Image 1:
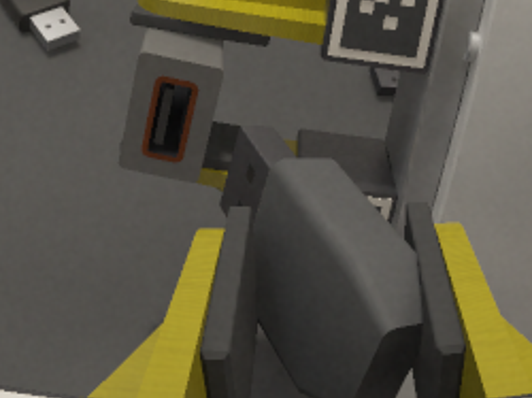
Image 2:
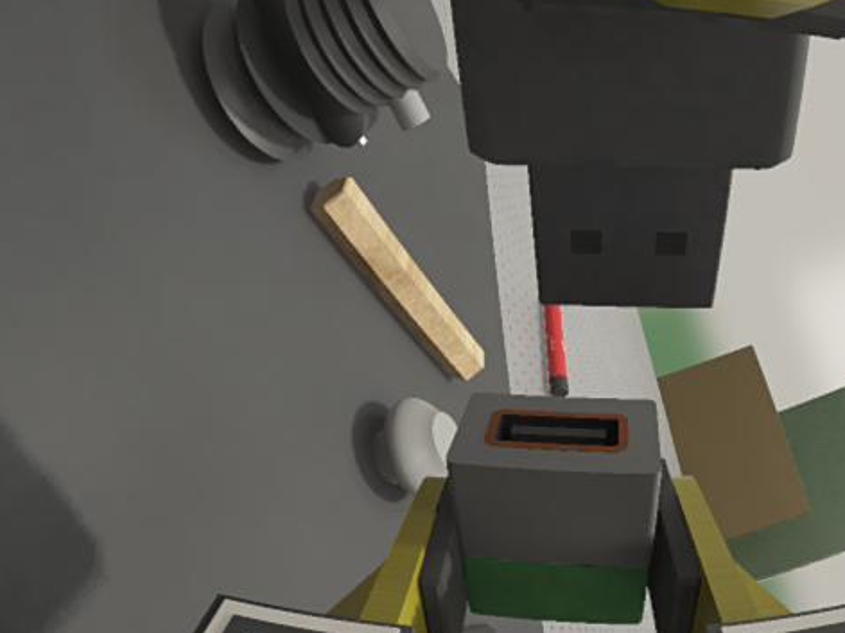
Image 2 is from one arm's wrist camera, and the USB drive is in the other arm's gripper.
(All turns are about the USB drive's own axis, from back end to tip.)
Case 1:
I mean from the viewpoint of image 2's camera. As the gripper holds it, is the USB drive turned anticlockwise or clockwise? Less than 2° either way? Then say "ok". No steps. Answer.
clockwise
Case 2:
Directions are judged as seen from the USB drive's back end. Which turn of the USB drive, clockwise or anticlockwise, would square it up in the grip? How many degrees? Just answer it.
anticlockwise, 19°
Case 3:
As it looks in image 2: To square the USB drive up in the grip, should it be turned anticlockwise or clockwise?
anticlockwise
